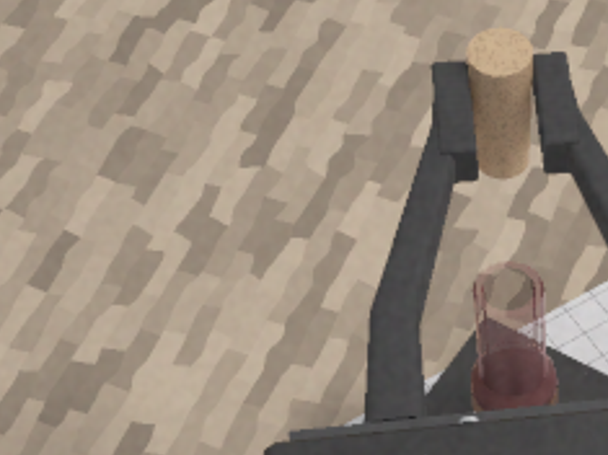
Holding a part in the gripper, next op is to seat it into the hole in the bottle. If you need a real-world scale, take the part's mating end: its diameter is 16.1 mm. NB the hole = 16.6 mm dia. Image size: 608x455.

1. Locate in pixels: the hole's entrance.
[508, 289]
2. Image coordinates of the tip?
[502, 158]
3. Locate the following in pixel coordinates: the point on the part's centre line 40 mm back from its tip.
[500, 59]
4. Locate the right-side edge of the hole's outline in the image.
[535, 287]
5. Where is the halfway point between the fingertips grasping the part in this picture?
[499, 72]
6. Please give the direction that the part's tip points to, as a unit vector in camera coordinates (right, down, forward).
[-0.03, 0.58, 0.81]
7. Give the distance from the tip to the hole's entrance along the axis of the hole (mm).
77.5 mm
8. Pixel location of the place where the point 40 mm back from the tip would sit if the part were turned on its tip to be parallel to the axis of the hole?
[496, 58]
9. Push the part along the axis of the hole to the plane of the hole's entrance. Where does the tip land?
[512, 322]
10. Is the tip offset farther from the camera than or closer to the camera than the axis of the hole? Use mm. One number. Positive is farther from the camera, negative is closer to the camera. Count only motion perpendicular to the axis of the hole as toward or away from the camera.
-12.6
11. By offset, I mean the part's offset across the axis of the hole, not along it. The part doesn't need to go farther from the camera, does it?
Yes, it does.
